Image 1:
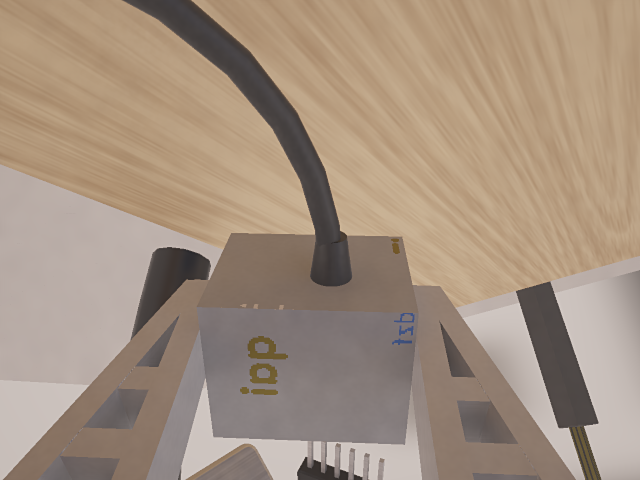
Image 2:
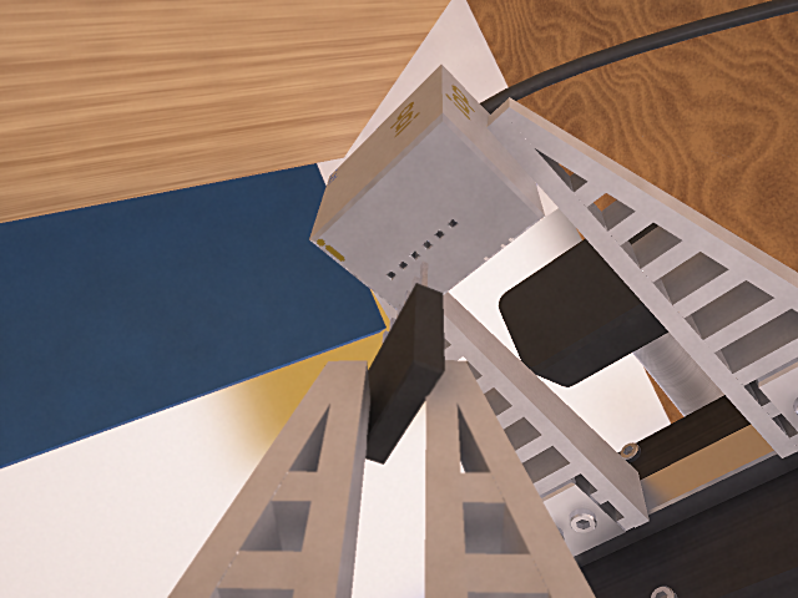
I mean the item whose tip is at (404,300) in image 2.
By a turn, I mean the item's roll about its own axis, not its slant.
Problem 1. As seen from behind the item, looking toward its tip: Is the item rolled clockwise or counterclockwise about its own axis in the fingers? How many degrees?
Clockwise, 26°

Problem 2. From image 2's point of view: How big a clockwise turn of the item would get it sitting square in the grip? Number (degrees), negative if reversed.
-26

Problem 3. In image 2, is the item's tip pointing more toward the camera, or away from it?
Away
